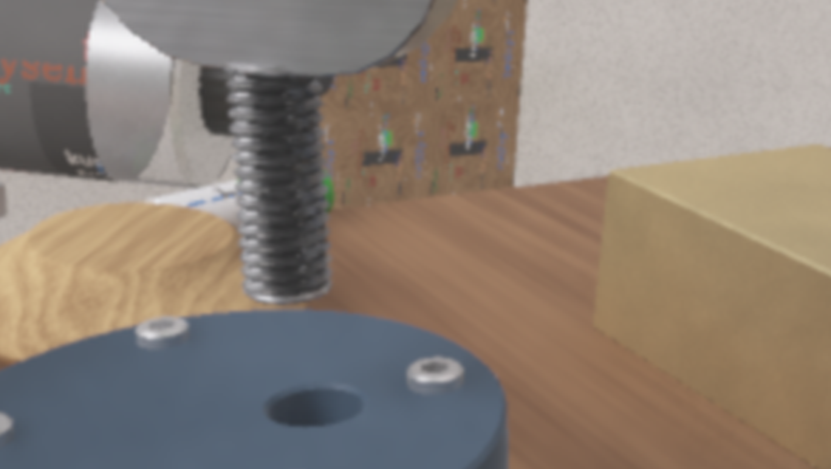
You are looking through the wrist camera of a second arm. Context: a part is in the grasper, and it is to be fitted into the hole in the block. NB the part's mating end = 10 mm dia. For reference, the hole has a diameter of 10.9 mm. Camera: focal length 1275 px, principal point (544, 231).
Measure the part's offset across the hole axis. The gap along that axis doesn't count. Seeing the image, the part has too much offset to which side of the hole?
The left
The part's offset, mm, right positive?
-2.1 mm
